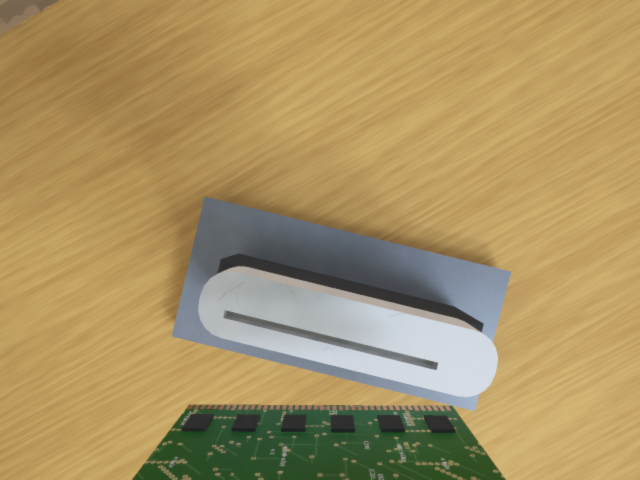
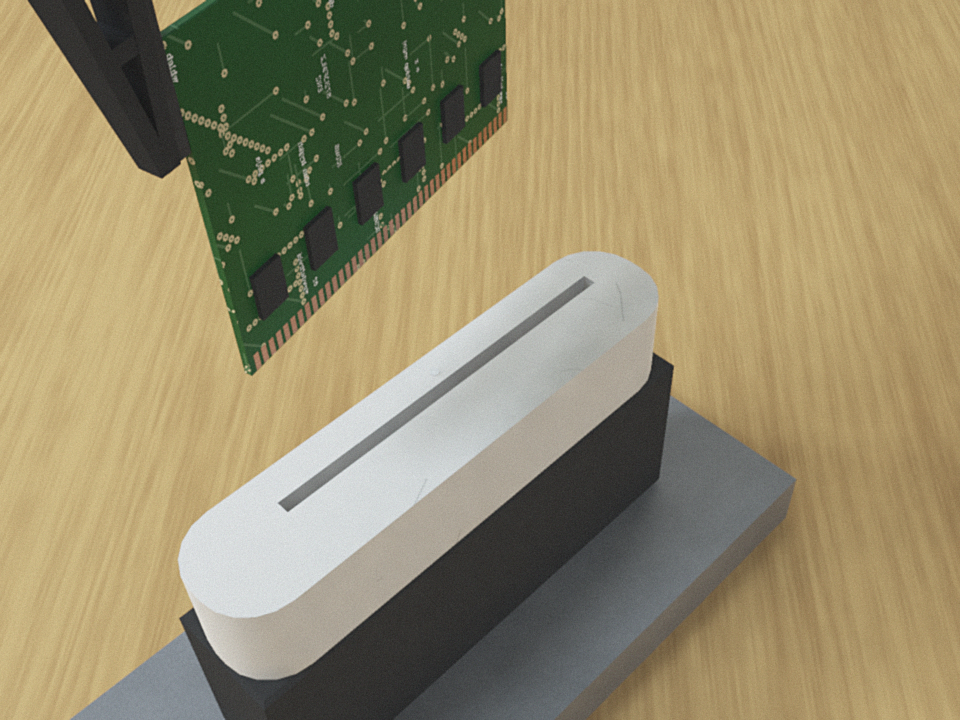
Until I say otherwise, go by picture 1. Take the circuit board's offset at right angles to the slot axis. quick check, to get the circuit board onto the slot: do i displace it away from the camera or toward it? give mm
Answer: toward the camera, 14 mm
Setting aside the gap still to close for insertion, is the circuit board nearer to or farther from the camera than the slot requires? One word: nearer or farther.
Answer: farther
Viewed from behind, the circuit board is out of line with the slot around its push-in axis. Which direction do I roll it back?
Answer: Clockwise
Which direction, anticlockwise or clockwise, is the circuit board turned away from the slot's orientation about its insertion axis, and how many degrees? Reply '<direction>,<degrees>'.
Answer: anticlockwise,14
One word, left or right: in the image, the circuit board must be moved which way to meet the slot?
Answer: right
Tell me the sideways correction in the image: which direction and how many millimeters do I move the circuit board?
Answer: Right, 4 mm
